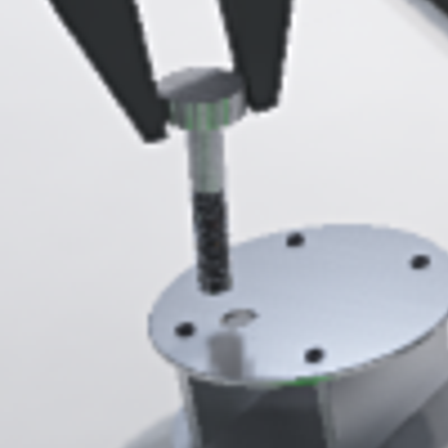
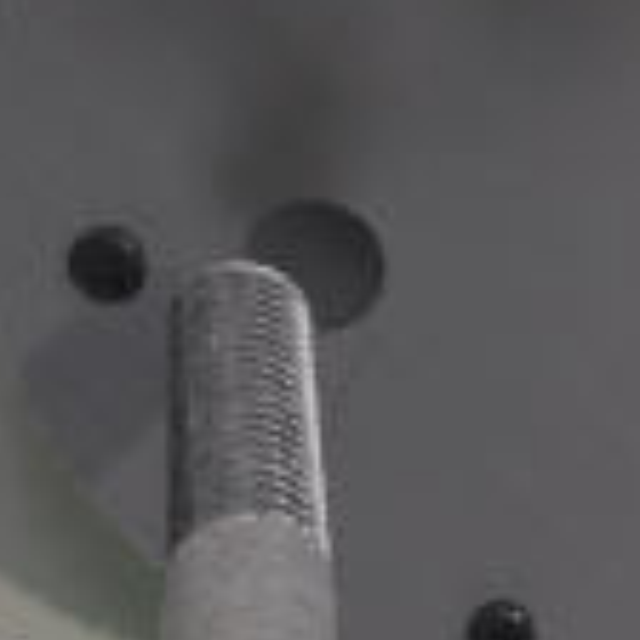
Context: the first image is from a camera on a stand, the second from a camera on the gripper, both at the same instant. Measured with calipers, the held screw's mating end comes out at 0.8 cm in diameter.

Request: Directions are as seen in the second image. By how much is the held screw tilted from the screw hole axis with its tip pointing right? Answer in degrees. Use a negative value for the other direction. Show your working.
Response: Tip at [241, 321]
20 mm back along its center line: [247, 525]
If it were straight, that would be at [201, 512]
The difference has a component of 47.0 px right
At about 21.03 px/mm, that's 47.0 / 21.03 = 2.2 mm
Its back end leans asin(2.2 / 20) = 6° that way, so its tip points left
Final answer: -6
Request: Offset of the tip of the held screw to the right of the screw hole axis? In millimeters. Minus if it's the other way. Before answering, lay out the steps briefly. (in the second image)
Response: Tip at [241, 321], screw hole at [314, 266]
Gap along the axis ≈ 8.6 mm
Pushed straight in, it lands at [255, 253]
Its miss has a component of 60.0 px left
Scale that way ≈ 17.56 px/mm
Offset = 60.0 / 17.56 = 3.4 mm
Final answer: -3.4
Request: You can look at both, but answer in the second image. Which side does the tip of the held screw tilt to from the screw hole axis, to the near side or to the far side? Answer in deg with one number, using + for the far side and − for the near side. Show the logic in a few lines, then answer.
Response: If it were straight, the held screw would be seen about 28° from end-on
It's seen about 29° from end-on
Its back end leans 29 - 28 = 1° to the far side, so its tip points to the near side
Final answer: -1
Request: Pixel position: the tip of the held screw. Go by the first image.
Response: [215, 287]
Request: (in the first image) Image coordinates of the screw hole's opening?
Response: [238, 318]
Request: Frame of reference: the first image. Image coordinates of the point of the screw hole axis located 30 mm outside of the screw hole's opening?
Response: [213, 197]
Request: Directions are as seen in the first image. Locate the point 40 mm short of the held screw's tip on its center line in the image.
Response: [203, 120]
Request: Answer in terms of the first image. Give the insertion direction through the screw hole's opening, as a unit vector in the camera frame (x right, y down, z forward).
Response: [0.11, 0.86, 0.50]
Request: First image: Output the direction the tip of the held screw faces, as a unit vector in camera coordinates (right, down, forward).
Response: [0.00, 0.86, 0.51]
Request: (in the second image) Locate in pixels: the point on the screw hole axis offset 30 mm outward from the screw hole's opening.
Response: [269, 542]
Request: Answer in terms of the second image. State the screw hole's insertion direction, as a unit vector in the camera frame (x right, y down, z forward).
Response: [-0.03, -0.62, 0.78]
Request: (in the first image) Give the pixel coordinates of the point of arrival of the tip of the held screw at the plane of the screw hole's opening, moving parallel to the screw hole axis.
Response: [222, 321]
